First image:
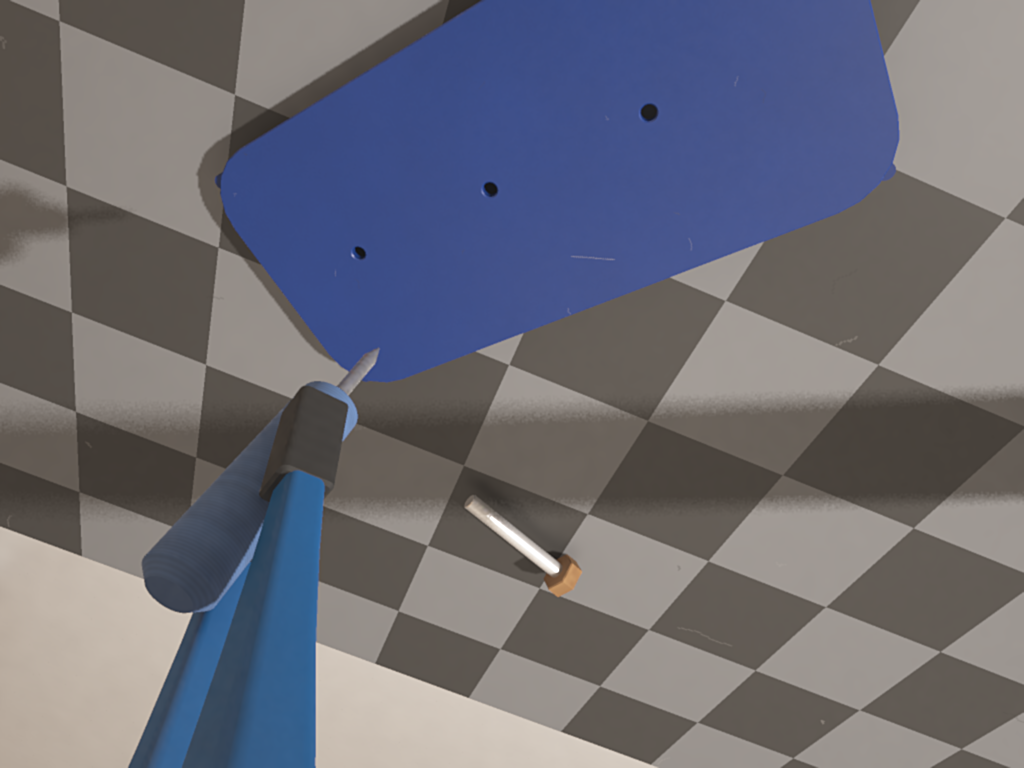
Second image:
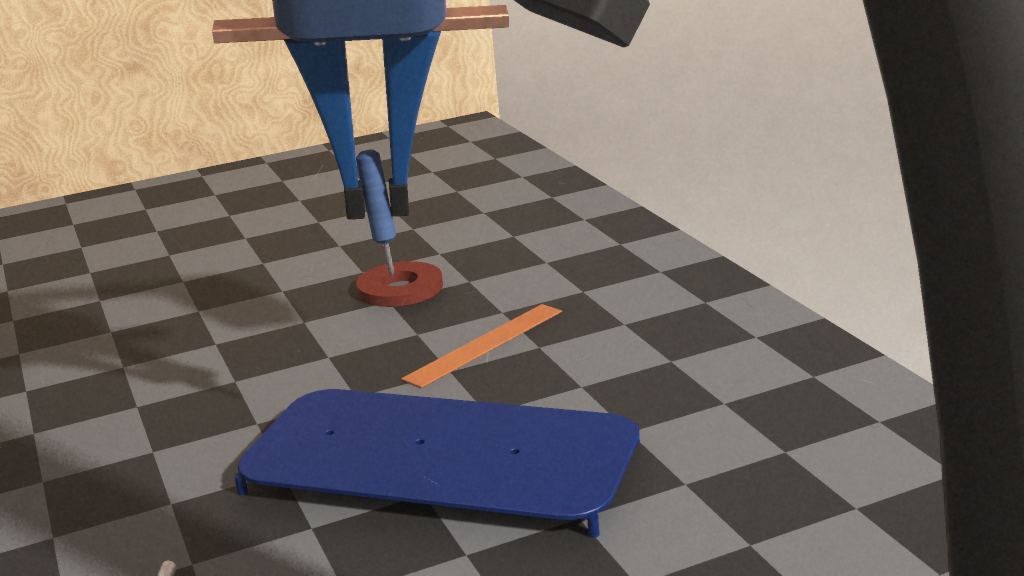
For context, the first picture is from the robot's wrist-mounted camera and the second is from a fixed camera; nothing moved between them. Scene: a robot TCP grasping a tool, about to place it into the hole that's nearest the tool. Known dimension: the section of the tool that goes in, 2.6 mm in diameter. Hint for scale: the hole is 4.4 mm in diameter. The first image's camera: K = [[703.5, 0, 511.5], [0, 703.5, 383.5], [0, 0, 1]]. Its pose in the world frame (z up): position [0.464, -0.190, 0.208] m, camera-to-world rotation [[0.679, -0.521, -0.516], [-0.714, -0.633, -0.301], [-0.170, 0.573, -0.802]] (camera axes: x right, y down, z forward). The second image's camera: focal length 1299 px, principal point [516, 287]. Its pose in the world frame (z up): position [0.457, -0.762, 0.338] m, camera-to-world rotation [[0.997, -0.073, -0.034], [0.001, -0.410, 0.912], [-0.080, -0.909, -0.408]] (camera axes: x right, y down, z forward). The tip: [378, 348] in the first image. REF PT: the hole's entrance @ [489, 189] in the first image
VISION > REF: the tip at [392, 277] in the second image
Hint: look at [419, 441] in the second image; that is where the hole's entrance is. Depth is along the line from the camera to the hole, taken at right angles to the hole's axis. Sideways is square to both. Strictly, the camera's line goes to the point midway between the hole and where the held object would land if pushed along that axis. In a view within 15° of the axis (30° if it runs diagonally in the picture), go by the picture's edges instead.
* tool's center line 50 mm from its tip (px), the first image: [219, 535]
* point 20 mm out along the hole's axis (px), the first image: [475, 216]
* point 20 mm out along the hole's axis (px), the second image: [415, 406]
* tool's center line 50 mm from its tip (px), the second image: [371, 173]
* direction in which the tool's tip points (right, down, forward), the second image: [0.16, 0.93, 0.32]
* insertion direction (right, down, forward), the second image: [0.08, 0.91, 0.41]
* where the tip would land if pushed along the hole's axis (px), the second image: [413, 438]
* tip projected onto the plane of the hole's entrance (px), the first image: [474, 189]
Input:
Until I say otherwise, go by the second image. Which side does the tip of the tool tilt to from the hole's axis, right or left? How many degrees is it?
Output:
right, 4 degrees
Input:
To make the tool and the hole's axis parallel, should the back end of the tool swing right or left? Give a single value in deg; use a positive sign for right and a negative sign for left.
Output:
4
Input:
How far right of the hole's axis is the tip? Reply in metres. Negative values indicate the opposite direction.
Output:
-0.0027
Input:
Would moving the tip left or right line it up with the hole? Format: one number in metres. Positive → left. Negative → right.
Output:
-0.0027
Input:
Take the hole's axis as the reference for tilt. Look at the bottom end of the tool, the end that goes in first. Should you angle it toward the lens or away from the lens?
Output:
away
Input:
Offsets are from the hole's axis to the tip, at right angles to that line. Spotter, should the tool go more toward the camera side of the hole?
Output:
Yes
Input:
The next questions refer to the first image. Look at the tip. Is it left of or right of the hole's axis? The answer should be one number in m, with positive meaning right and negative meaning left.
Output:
-0.0038
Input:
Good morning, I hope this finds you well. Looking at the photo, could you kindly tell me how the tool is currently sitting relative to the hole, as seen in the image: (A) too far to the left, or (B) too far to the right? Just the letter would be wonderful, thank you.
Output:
A
